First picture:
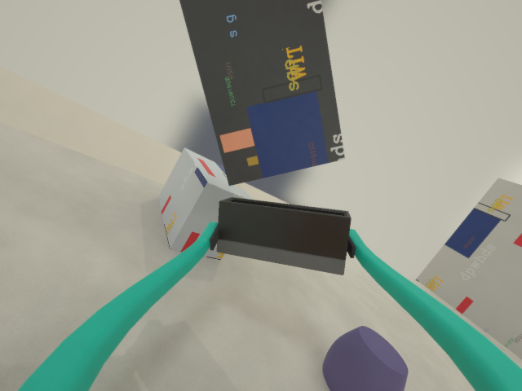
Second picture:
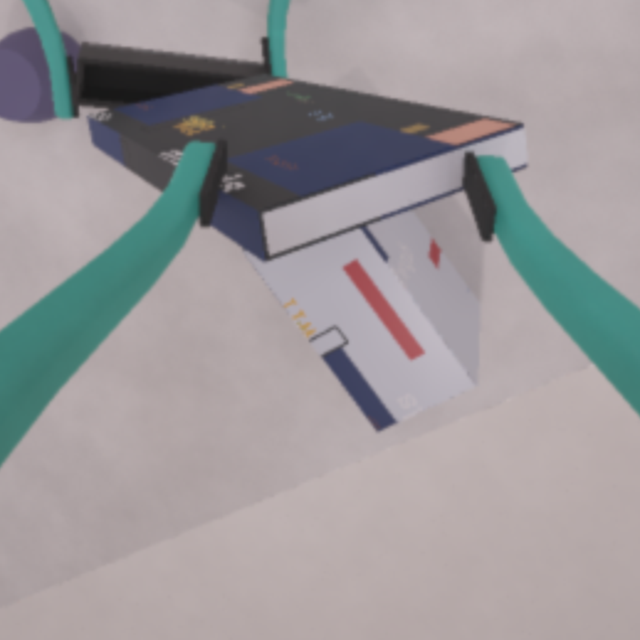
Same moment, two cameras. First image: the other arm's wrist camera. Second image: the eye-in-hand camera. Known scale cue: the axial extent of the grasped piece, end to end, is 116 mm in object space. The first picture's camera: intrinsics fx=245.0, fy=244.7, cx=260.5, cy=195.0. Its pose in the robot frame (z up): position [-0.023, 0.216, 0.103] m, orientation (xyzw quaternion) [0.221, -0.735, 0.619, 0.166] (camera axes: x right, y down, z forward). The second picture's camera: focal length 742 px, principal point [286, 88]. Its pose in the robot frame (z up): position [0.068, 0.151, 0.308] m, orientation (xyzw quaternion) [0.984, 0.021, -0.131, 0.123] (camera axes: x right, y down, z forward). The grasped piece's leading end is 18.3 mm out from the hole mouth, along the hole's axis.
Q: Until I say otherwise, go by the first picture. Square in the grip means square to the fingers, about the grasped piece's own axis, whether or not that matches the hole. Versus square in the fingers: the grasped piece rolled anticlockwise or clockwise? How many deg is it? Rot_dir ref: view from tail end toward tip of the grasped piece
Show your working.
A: Across its tip, its midline runs from [230, 184] to [342, 158]
Square in the fingers, that would run from [232, 182] to [344, 159]
So it's rolled about 12° anticlockwise
Final answer: 12° anticlockwise
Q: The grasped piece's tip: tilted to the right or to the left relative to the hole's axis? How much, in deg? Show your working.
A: Tip at [285, 171]
50 mm back along its center line: [264, 70]
If it were straight, that would be at [294, 70]
The difference has a component of 29.4 px to the left
At about 2.05 px/mm, that's 29.4 / 2.05 = 14.3 mm
Its tail end leans asin(14.3 / 50) = 17° that way, so its tip points to the right
Final answer: 17° right
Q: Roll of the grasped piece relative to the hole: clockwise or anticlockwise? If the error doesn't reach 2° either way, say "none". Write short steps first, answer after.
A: Across its tip, its midline runs from [230, 184] to [342, 158]
Matched to the hole, that would run from [233, 181] to [345, 160]
So it's rolled about 16° anticlockwise
Final answer: Anticlockwise
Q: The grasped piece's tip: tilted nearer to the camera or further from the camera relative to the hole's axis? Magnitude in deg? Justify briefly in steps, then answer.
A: If it were straight, the grasped piece would be seen about 88° from end-on
It's seen about 81° from end-on
Its tail end leans 88 - 81 = 7° nearer to the camera, so its tip points further from the camera
Final answer: 7° further
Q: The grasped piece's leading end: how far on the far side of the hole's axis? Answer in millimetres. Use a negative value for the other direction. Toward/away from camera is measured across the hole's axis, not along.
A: +0.3
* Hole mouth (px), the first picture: [283, 205]
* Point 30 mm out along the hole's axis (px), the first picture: [288, 149]
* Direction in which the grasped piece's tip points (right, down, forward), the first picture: [0.23, 0.95, 0.23]
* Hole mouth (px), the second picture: [176, 92]
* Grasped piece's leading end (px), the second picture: [182, 107]
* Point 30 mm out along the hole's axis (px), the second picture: [183, 116]
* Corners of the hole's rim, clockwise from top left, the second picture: [84, 65], [268, 85], [263, 117], [81, 99]
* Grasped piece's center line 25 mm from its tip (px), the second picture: [213, 118]
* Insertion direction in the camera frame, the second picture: [-0.20, -0.24, 0.95]
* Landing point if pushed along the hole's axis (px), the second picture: [178, 93]
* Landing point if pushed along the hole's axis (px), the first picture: [282, 205]
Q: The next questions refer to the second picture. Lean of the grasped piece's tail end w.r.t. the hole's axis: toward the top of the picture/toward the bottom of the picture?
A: Up
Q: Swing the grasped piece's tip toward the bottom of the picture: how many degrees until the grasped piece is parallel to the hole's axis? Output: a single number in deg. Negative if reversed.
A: -7
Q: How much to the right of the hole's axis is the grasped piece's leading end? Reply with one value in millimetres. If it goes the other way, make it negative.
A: +0.6
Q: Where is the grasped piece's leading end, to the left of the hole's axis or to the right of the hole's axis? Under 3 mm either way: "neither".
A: neither
